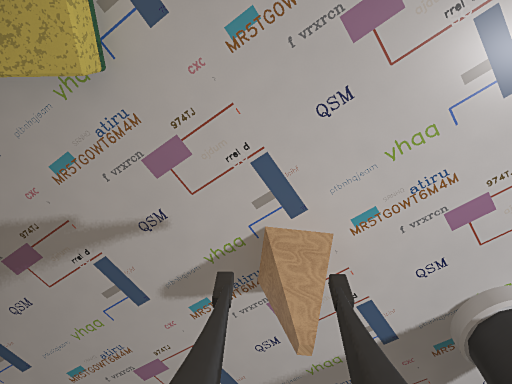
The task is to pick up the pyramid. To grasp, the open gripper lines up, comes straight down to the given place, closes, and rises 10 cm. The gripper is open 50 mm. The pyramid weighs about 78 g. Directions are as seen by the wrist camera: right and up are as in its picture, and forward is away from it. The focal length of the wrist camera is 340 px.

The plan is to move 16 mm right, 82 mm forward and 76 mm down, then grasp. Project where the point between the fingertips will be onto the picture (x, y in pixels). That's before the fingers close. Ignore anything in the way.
[294, 349]

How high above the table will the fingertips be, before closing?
61 mm

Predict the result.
The fingers miss it, and close on air.
